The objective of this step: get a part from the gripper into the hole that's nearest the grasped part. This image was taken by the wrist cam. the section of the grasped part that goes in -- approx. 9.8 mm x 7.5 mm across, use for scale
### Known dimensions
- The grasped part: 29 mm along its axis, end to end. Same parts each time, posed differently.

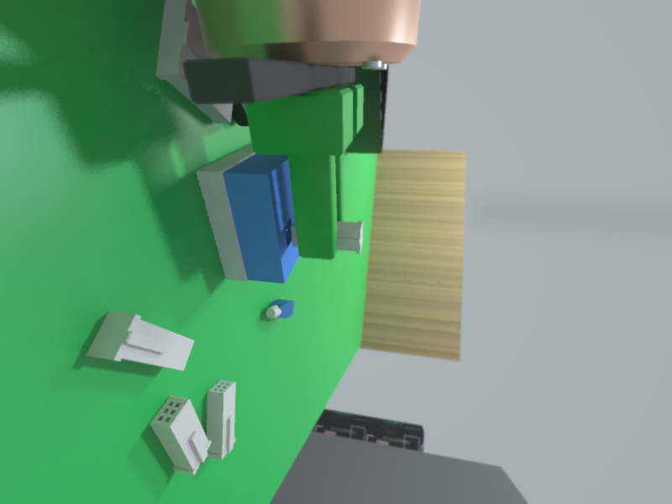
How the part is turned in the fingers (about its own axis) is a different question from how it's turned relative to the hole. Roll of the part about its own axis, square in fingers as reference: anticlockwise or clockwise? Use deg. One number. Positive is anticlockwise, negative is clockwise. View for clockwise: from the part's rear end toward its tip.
0
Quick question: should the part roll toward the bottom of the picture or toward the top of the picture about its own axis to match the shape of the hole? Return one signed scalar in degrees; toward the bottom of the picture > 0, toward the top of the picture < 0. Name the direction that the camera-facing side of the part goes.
0

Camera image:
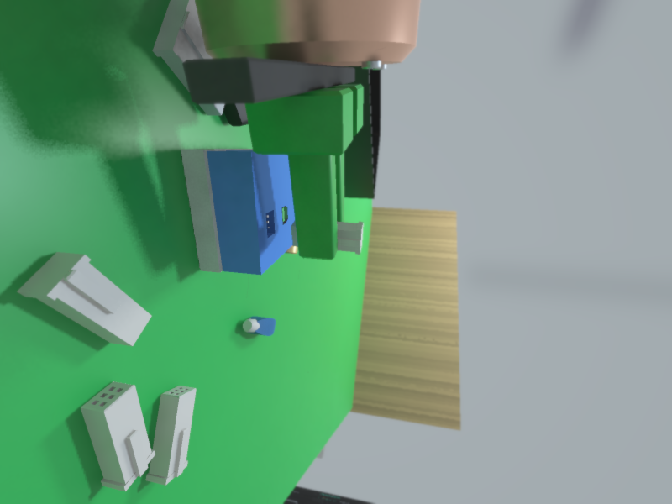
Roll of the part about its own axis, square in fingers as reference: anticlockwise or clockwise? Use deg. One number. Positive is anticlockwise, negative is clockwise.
0
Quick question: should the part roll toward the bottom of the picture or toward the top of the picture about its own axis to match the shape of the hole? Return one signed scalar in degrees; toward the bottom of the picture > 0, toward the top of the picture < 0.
-12

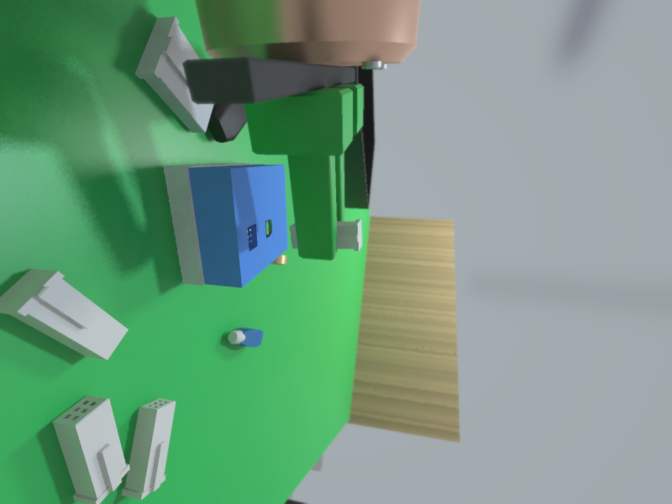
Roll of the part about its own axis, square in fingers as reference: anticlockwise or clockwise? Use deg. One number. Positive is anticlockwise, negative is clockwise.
-12
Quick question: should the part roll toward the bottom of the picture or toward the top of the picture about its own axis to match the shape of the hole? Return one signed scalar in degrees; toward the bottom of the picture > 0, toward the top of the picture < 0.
-2

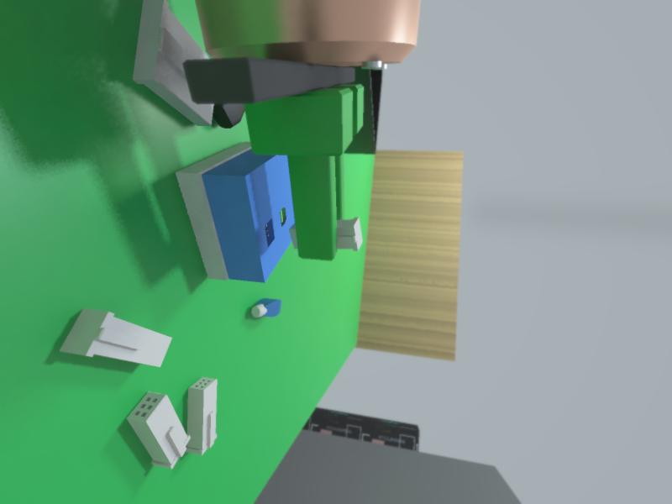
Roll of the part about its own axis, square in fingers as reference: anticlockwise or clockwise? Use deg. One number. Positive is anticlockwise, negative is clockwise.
-1
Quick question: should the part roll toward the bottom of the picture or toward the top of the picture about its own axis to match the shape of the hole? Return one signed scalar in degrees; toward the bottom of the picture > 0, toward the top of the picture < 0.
0
